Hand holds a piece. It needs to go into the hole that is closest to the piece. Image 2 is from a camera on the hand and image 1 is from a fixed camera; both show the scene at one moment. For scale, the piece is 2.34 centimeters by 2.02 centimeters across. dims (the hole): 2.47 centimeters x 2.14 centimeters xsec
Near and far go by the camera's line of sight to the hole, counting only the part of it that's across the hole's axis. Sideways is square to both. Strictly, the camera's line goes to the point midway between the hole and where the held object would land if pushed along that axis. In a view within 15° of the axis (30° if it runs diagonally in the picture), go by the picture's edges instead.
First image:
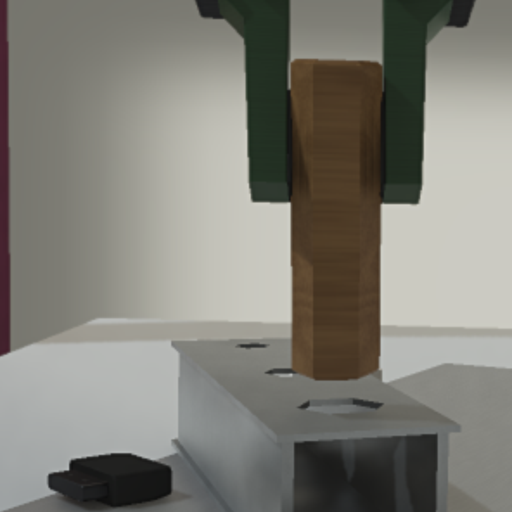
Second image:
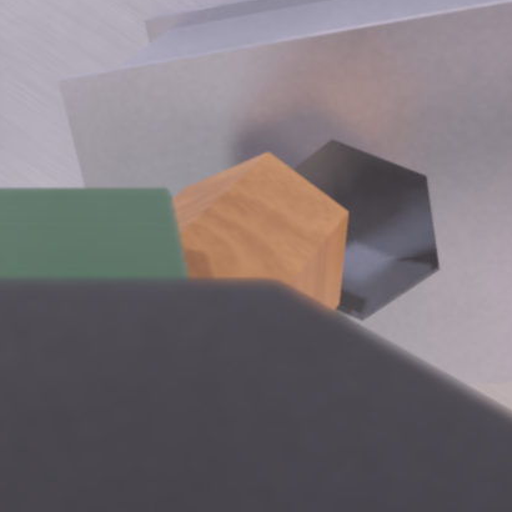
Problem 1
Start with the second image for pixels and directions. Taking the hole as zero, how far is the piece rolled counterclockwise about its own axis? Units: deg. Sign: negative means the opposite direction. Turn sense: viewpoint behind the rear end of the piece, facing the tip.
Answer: -14
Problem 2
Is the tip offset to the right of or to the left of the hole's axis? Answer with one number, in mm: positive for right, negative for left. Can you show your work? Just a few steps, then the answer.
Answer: Tip at (264, 241), hole at (347, 232)
Gap along the axis ≈ 10.6 mm
Pushed straight in, it lands at (284, 212)
Its miss has a component of 64.4 px left
Scale that way ≈ 7.85 px/mm
Offset = 64.4 / 7.85 = 8.2 mm
Answer: -8.2
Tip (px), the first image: (335, 372)
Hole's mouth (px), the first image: (341, 405)
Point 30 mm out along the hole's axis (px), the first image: (342, 297)
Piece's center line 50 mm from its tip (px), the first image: (336, 185)
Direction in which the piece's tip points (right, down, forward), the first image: [-0.03, 0.99, 0.16]
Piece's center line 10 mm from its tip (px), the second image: (238, 270)
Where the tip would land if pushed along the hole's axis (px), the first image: (335, 411)
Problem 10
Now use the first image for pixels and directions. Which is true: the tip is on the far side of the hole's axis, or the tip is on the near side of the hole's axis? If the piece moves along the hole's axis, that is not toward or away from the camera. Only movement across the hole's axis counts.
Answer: Near side
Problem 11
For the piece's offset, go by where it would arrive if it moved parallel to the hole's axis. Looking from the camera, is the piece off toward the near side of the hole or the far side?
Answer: Near side
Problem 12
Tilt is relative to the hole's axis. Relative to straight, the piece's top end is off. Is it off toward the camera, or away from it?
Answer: toward
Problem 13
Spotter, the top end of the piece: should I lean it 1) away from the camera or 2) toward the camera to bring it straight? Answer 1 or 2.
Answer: 1
